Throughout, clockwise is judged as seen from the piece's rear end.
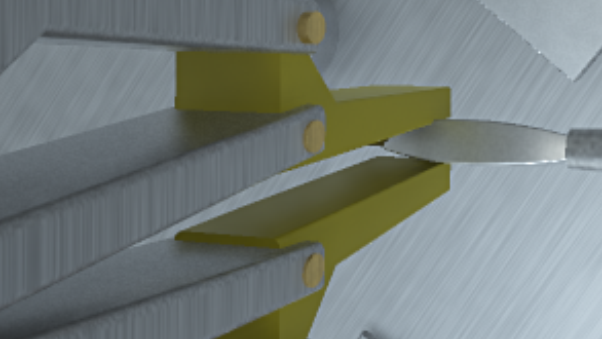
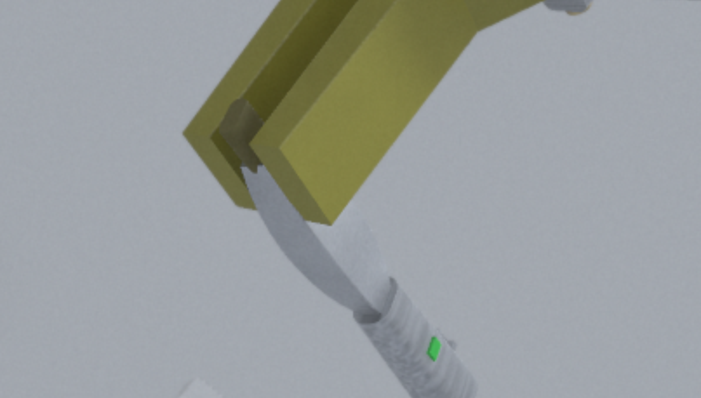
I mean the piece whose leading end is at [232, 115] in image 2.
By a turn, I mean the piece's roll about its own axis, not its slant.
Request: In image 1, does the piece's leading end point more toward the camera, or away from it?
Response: away

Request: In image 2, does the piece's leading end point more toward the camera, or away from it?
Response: toward

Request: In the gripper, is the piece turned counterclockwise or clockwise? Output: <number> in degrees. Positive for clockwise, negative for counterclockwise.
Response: 13
